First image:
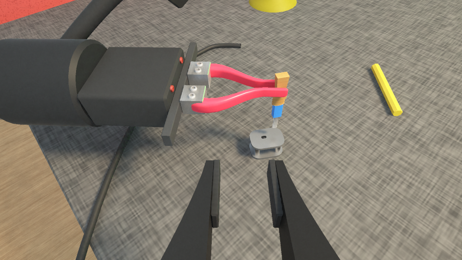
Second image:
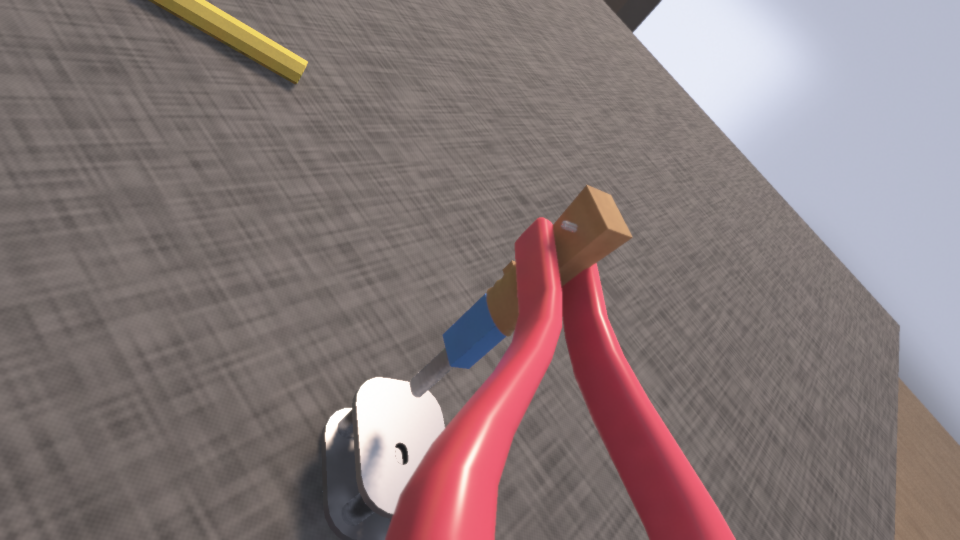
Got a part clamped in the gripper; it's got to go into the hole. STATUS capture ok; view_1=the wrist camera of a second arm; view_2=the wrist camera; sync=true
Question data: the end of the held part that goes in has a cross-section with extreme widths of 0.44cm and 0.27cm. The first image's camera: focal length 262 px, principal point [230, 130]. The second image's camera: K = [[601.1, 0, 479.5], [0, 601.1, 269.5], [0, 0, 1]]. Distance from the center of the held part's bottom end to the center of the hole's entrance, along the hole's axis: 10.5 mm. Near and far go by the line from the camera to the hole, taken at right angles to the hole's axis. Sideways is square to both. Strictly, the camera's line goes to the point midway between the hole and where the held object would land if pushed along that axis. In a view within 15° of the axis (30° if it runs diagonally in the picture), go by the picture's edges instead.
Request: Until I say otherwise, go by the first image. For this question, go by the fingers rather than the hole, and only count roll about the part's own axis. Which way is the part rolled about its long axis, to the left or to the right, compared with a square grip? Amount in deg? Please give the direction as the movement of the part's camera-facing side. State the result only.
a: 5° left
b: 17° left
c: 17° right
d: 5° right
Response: c
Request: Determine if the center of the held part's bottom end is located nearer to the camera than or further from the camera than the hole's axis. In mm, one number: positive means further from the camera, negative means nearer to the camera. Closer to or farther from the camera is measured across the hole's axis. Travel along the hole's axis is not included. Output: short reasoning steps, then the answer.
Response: The first image: tip at [274, 126], hole at [263, 137]
The second image: tip at [415, 388], hole at [401, 453]
Let g be the gap along the axis, d the offset away from the first image's camera, and s the offset to the right in the first image
s ≈ 8.5 mm
In the first image it looks 10.1 mm out along the axis: 0.63 g + 0.78 d - 0.02 s = 10.1
In the second image it looks 10.1 mm out along the axis: 0.63 g - 0.43 d + 0.65 s = 10.1
Solving: g = 10.5 mm, d = 4.7 mm
=> 4.7
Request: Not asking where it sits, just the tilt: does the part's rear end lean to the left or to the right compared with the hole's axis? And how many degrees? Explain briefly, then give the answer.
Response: Tip at [274, 126]
50 mm back along its center line: [281, 83]
If it were straight, that would be at [280, 83]
The difference has a component of 0.3 px to the right
At about 1.34 px/mm, that's 0.3 / 1.34 = 0.2 mm
Its rear end leans asin(0.2 / 50) = 0° that way
=> 0°
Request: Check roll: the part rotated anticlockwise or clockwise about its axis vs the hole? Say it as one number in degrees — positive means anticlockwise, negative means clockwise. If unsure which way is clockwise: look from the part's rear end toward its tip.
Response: 4
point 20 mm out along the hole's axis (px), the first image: [265, 122]
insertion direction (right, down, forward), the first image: [0.03, 0.65, 0.76]
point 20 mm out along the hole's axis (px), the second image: [454, 410]
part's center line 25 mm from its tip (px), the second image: [485, 324]
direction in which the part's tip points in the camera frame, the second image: [-0.58, 0.59, 0.56]
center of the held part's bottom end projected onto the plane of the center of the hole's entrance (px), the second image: [390, 411]
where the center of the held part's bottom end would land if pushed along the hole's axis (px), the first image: [273, 134]
